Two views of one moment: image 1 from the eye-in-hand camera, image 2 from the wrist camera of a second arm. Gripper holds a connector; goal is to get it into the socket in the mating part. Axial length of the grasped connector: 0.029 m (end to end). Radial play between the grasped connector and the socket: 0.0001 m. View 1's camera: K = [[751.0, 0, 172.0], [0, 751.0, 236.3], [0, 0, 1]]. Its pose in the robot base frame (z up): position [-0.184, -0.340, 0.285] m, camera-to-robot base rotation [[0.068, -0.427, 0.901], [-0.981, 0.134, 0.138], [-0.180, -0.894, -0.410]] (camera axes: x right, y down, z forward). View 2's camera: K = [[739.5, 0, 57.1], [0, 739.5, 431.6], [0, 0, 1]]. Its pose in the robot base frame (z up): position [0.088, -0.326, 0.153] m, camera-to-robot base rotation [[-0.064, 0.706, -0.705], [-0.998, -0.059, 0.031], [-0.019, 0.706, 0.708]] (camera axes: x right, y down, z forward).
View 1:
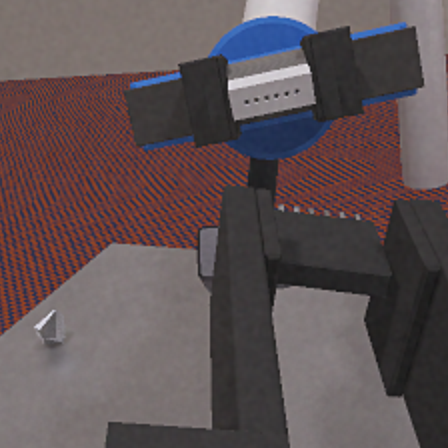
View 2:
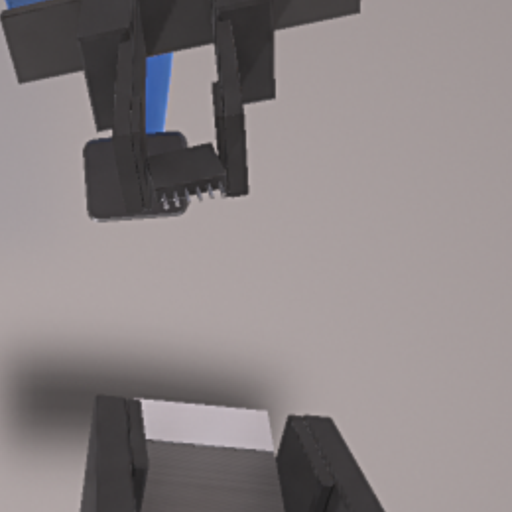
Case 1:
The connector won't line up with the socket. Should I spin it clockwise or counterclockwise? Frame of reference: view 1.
Spin it 18° counterclockwise.
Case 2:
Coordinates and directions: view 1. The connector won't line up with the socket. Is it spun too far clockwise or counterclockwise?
It's spun 18° too far clockwise.
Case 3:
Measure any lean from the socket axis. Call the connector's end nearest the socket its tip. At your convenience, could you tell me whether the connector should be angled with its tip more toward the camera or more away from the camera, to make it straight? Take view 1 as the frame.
Toward
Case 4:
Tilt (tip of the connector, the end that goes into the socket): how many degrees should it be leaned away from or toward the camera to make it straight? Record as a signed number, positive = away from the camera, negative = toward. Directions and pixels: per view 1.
-9°
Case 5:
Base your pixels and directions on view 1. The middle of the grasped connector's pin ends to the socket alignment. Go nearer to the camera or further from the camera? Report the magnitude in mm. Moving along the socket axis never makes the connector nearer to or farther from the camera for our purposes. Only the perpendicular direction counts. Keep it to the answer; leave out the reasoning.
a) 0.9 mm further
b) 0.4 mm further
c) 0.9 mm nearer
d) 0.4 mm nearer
a
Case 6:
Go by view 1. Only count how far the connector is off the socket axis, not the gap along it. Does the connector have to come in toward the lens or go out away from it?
out
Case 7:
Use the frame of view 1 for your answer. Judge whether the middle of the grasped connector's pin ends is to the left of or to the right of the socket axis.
right
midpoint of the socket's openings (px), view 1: (271, 97)
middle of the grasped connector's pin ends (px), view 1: (318, 211)
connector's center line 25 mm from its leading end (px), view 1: (326, 266)
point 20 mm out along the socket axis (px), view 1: (276, 124)
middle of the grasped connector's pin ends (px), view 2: (195, 201)
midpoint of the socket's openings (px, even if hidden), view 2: (195, 422)
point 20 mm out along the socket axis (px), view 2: (188, 339)
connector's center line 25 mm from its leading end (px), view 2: (181, 162)
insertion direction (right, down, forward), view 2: [-0.06, 0.74, -0.66]
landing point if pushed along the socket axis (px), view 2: (220, 429)
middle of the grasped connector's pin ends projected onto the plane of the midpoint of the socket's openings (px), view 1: (287, 89)
